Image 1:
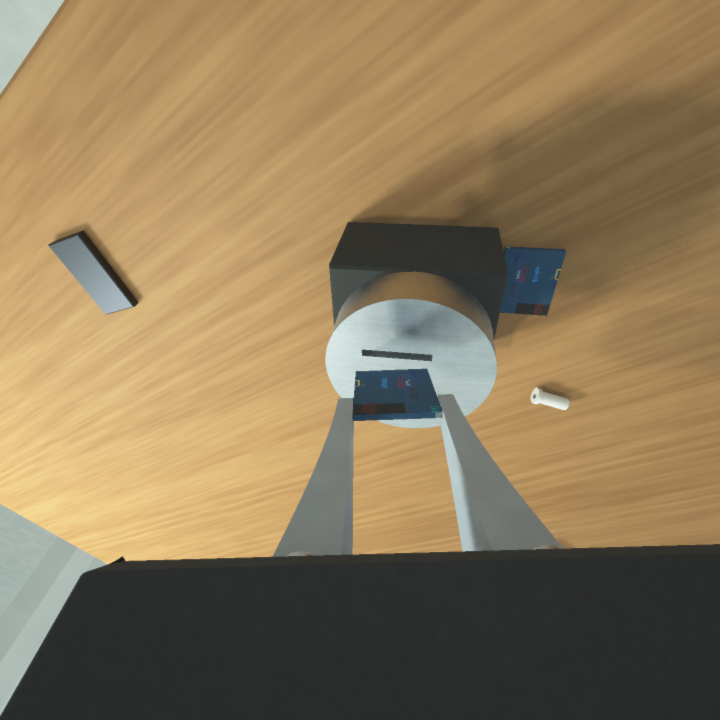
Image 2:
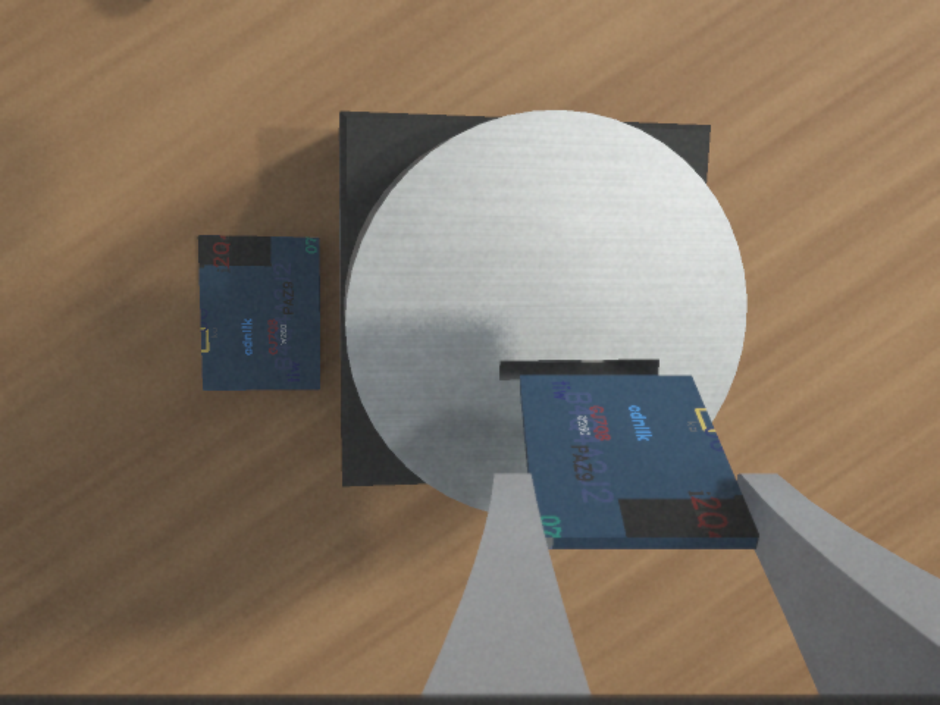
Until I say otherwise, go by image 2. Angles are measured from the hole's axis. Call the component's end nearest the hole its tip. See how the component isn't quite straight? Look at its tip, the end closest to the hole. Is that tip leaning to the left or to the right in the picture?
Right
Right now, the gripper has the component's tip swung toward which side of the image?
Right
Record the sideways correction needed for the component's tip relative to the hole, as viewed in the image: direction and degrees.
Left, 8°
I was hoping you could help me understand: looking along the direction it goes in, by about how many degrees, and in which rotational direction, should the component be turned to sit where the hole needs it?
3° clockwise
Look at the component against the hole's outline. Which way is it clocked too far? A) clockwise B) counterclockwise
B
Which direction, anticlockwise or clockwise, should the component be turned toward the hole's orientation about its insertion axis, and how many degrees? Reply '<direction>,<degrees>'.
clockwise,3
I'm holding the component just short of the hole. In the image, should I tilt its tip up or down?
Down
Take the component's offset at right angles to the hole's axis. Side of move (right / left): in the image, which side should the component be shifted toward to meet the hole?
Left
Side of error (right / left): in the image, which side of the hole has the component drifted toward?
Right
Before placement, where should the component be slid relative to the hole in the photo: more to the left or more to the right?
It should be slid more to the left.
